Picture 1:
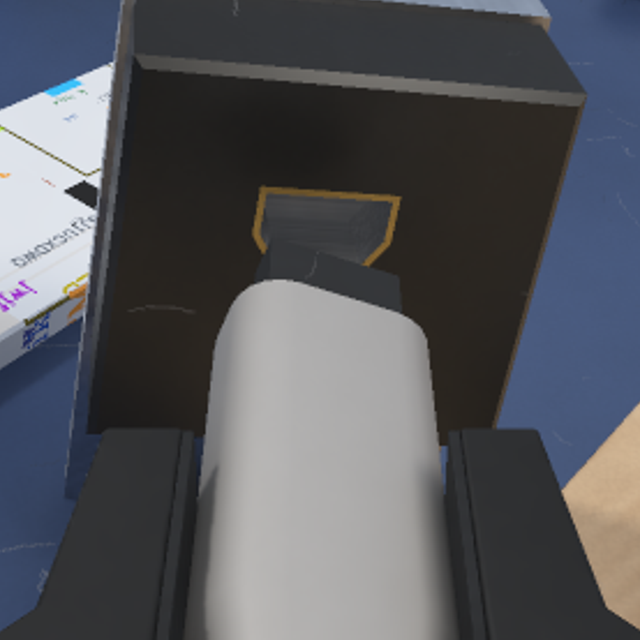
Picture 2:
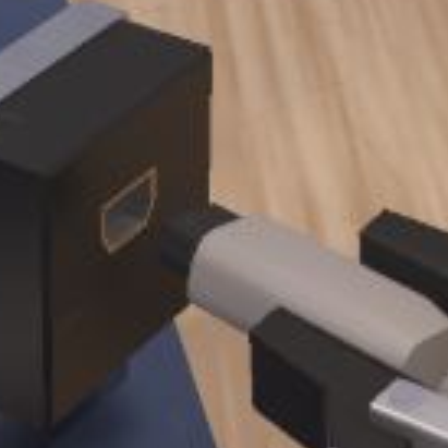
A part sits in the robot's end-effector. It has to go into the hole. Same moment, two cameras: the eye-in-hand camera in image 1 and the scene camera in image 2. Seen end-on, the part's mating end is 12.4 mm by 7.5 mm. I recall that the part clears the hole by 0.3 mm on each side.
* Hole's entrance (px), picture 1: (323, 230)
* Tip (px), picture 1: (321, 285)
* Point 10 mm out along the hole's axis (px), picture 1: (337, 293)
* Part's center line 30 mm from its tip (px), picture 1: (321, 564)
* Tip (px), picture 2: (182, 234)
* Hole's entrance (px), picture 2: (128, 213)
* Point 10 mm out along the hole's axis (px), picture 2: (184, 234)
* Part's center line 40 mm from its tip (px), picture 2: (407, 354)
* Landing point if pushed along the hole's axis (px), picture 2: (121, 210)
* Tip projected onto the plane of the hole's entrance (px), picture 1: (307, 217)

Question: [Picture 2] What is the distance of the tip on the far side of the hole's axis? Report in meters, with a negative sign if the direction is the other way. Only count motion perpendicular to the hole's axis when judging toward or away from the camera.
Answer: -0.002

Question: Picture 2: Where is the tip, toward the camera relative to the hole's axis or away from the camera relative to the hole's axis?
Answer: Toward

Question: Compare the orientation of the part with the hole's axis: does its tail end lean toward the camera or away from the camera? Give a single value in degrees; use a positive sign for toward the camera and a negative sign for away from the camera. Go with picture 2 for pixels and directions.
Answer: 3.7

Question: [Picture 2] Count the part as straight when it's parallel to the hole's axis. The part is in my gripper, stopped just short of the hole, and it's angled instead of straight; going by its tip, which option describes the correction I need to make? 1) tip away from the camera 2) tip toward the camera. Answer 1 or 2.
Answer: 2

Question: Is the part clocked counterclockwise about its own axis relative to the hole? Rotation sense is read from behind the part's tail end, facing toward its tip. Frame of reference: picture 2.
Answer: No

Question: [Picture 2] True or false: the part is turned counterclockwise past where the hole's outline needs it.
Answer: False

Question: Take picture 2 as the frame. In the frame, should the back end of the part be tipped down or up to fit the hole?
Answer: up

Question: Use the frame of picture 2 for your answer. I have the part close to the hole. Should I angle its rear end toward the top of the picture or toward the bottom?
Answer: Top
